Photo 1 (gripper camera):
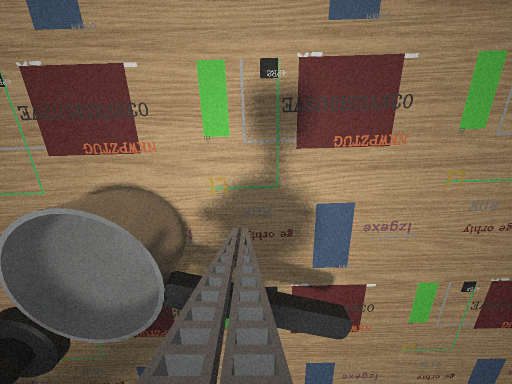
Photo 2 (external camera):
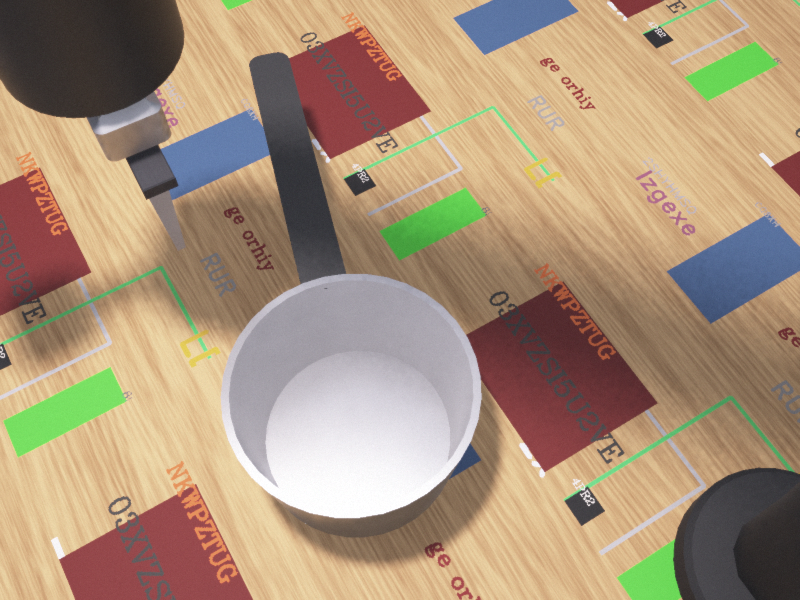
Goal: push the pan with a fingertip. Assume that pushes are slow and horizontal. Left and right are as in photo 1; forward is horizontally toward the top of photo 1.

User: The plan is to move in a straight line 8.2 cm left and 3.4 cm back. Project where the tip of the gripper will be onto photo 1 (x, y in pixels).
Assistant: [128, 272]

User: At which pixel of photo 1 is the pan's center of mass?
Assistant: [131, 253]

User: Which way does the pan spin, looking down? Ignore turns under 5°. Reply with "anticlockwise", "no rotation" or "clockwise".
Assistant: no rotation
